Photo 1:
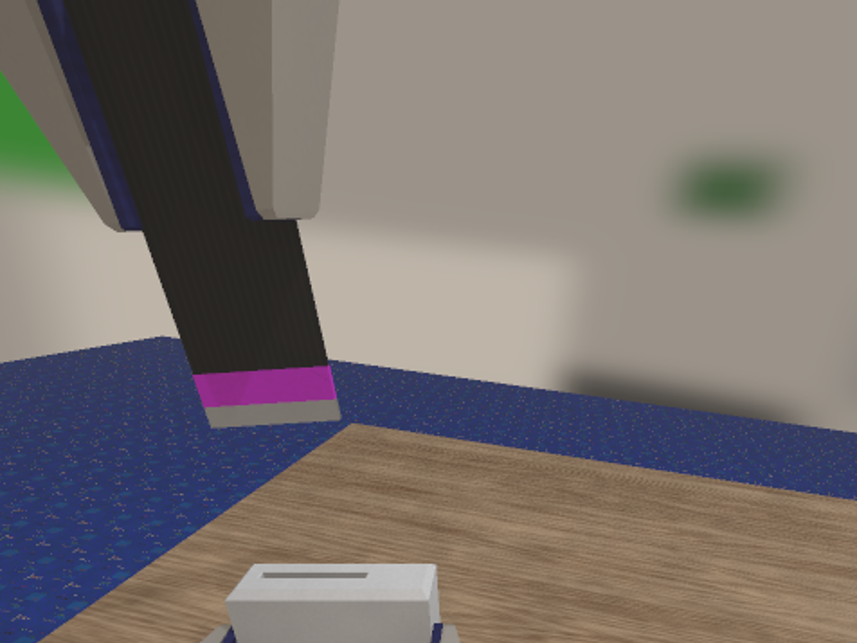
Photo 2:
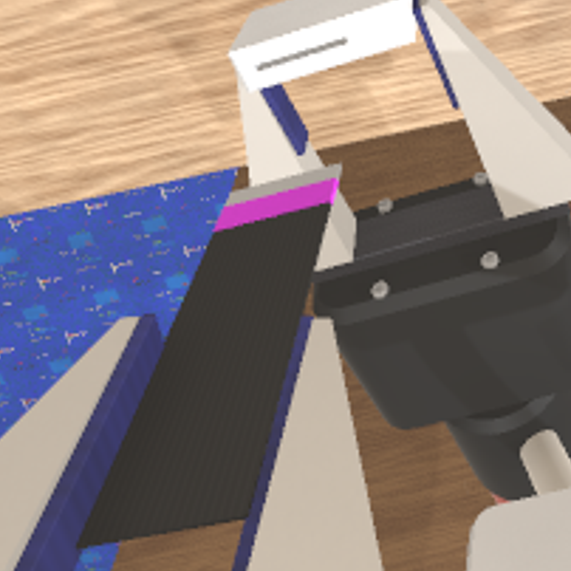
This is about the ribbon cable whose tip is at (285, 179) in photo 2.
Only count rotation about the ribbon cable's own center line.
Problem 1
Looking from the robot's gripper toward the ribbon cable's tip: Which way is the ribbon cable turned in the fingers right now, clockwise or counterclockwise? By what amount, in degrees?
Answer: 18° counterclockwise
